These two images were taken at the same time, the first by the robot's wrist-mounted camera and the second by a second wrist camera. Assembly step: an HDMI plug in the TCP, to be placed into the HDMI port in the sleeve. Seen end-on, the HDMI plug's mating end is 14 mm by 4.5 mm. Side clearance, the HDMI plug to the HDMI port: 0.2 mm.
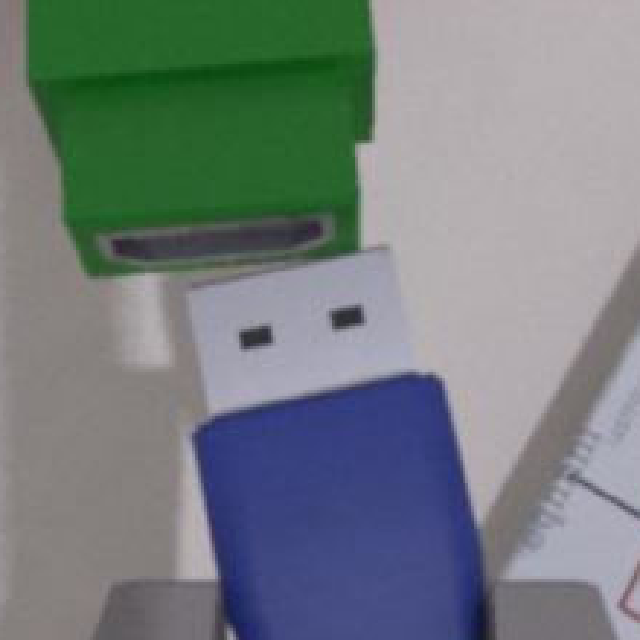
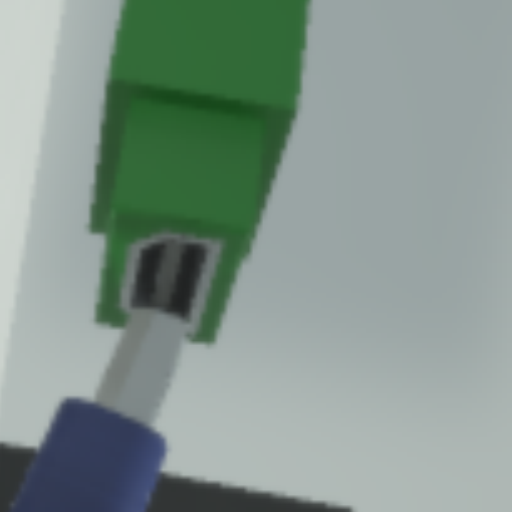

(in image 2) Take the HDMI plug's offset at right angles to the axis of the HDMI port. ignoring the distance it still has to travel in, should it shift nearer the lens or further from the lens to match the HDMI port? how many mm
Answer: nearer the lens, 4.6 mm
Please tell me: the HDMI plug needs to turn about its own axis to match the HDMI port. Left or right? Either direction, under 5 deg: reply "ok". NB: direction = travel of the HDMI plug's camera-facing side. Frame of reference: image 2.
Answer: ok
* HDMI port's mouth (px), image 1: [218, 242]
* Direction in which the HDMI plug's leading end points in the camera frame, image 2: [0.41, -0.83, 0.38]
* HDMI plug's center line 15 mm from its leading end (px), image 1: [334, 490]
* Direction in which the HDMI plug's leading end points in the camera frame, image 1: [-0.21, -0.95, 0.22]
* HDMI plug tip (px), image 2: [156, 337]
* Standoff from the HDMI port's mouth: 0.25 cm
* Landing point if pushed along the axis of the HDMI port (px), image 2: [161, 309]
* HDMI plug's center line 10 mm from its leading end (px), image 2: [107, 450]
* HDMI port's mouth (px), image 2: [166, 283]
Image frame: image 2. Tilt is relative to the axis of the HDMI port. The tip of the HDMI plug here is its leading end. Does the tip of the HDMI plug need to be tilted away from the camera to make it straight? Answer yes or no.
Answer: yes
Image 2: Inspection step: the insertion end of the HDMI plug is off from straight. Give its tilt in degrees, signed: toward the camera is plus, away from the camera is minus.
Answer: 6.8°
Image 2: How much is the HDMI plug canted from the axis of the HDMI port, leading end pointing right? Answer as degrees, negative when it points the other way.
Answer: 13.6
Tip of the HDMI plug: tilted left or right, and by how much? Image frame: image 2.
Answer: Right by 13.6°
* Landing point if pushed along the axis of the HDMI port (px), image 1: [285, 235]
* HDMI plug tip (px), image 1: [288, 269]
